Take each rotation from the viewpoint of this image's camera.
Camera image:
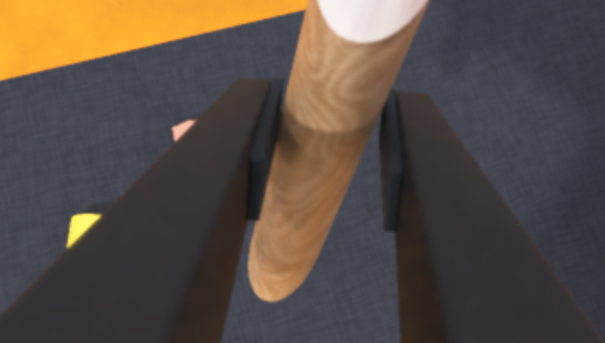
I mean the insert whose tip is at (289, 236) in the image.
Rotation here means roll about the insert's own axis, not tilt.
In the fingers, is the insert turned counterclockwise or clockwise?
clockwise
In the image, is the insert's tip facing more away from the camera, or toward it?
away
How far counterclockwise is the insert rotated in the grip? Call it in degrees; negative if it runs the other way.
-15
